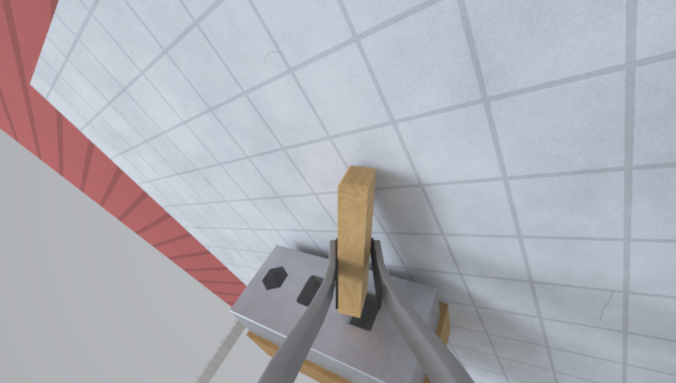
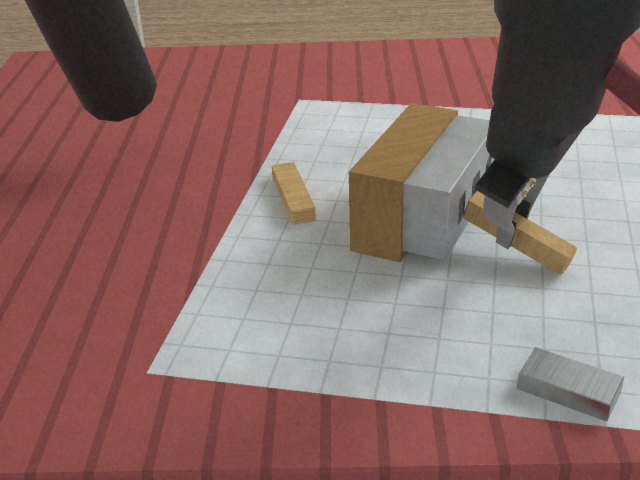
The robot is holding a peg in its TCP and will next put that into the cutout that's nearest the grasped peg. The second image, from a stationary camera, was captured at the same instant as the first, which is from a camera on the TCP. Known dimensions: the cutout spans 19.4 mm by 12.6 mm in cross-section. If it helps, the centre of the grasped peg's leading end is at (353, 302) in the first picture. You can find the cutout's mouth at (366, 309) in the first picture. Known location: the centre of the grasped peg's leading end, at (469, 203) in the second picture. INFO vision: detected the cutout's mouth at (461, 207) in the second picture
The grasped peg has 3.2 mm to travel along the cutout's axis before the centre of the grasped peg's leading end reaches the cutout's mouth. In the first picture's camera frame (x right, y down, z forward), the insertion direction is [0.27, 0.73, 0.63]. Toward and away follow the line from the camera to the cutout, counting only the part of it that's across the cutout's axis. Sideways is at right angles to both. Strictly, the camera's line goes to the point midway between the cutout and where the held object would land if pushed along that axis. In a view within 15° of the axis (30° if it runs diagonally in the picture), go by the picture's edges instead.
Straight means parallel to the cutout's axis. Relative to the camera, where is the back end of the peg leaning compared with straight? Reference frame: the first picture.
Away from the camera
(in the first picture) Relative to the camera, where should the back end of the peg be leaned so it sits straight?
Toward the camera
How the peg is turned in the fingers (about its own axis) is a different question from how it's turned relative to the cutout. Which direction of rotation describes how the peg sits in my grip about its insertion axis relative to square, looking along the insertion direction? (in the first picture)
Clockwise
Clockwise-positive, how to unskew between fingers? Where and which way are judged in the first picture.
-16°
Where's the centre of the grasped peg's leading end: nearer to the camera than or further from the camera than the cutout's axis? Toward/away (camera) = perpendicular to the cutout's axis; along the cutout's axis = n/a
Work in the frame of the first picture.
further
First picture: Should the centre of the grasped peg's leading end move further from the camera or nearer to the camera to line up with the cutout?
nearer
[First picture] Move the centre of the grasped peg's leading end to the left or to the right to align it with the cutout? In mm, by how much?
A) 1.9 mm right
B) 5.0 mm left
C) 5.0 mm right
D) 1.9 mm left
C
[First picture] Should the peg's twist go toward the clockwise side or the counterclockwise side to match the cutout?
clockwise
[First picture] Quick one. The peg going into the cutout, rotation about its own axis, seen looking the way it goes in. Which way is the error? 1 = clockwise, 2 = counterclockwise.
2
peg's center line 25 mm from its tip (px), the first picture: (354, 269)
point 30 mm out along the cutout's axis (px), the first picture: (353, 279)
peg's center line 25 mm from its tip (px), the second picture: (500, 221)
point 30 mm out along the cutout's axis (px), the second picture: (504, 216)
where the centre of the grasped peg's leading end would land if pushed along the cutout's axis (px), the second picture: (465, 203)
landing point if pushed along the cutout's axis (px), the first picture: (354, 305)
